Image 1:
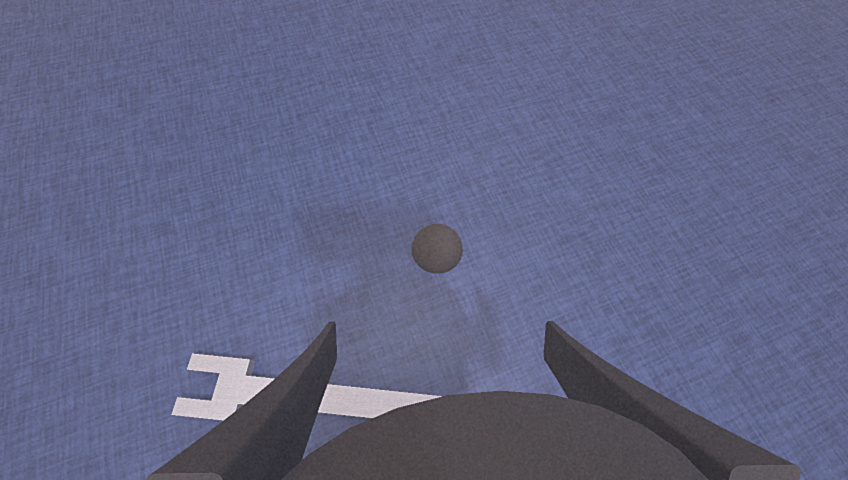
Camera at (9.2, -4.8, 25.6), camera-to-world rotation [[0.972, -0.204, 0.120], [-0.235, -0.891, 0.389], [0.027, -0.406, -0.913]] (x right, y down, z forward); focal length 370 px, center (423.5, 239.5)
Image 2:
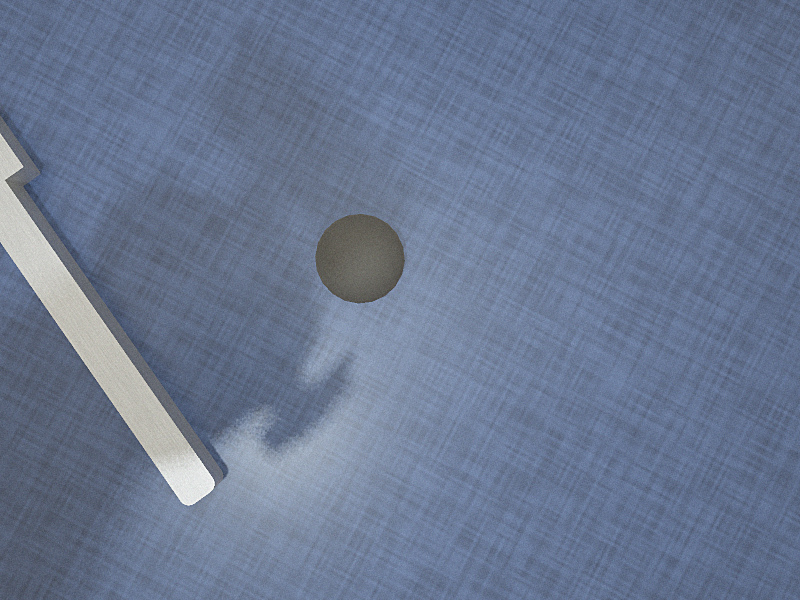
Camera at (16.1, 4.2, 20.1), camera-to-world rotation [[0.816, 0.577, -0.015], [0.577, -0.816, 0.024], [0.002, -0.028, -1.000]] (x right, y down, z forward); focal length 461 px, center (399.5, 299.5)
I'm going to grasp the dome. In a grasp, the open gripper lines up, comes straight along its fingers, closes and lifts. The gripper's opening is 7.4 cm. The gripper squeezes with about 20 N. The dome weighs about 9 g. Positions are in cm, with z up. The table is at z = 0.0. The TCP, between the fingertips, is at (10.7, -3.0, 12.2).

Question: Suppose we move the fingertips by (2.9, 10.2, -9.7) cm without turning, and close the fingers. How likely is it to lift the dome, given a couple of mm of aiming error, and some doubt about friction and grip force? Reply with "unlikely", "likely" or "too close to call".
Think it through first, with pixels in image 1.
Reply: Open fingertips: (383, 208) and (486, 209)
Their height above the table: 2.5 cm
Way in: clear.
Between the pads: nothing. They close 0.7 cm to the side of it.
Answer: unlikely

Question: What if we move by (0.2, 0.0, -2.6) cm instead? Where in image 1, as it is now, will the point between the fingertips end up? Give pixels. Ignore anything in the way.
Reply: (442, 348)

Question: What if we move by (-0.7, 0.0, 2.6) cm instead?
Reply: (425, 330)

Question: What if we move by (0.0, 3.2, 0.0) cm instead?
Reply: (420, 256)

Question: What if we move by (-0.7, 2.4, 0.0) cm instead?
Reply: (407, 281)

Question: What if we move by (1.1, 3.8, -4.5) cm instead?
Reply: (437, 274)

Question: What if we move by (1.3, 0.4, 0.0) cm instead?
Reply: (472, 319)

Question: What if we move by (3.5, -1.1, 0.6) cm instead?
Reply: (550, 345)

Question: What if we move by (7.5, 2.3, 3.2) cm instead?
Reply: (652, 197)
